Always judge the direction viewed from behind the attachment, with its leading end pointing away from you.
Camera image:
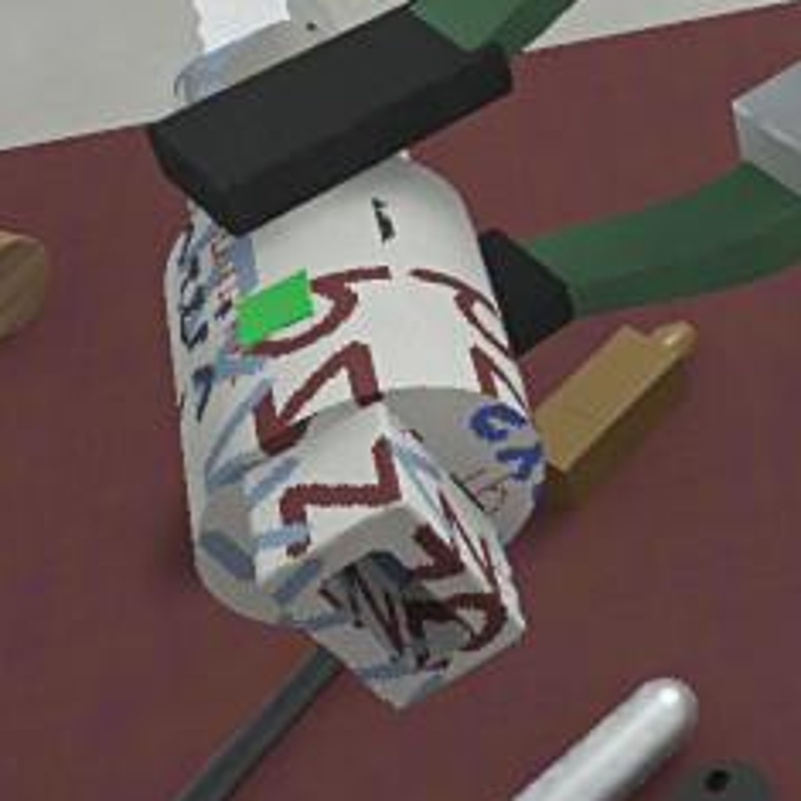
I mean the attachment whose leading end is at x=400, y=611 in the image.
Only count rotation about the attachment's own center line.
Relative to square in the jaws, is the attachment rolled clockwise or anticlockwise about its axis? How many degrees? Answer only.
clockwise, 14°
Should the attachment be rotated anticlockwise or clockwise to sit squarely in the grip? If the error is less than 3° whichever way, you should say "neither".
anticlockwise
